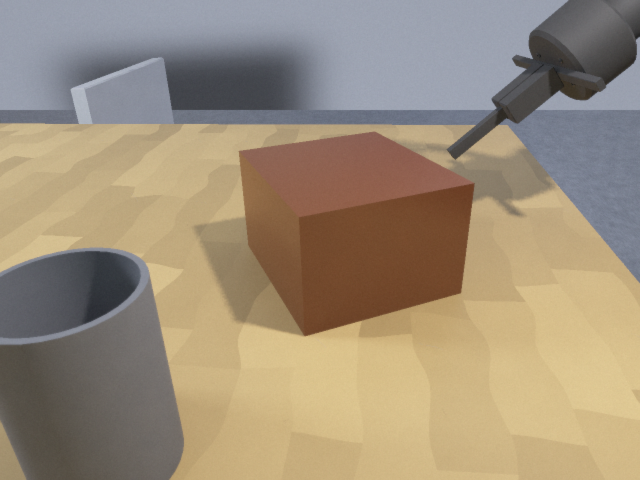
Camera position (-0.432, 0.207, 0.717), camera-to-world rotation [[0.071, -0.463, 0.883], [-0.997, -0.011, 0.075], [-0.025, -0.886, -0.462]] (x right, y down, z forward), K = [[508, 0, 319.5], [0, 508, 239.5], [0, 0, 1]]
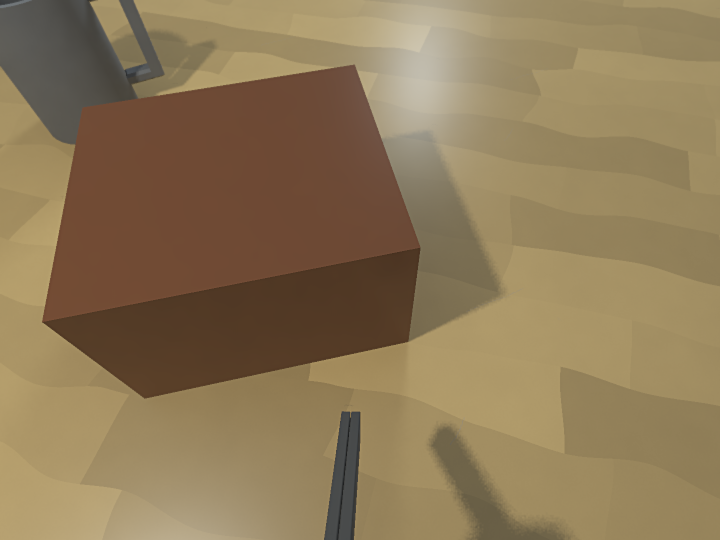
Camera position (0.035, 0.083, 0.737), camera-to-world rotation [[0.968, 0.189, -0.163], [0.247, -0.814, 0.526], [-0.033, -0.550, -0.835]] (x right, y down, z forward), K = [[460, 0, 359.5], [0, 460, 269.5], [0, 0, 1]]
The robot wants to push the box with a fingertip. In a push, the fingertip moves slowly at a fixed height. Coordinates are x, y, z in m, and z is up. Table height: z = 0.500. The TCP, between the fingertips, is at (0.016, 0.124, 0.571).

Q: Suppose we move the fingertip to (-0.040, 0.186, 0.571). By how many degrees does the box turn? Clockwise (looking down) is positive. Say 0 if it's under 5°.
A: 0

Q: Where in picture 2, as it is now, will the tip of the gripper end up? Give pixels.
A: (265, 255)

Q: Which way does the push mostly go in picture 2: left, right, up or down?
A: up

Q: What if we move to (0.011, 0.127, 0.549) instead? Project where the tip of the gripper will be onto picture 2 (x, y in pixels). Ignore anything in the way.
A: (343, 428)

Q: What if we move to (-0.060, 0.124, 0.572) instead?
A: (157, 374)

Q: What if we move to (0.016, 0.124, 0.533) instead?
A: (355, 448)

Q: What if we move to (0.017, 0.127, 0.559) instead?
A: (356, 425)

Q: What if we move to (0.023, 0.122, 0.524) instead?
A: (370, 460)

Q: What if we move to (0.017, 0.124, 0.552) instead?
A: (356, 438)
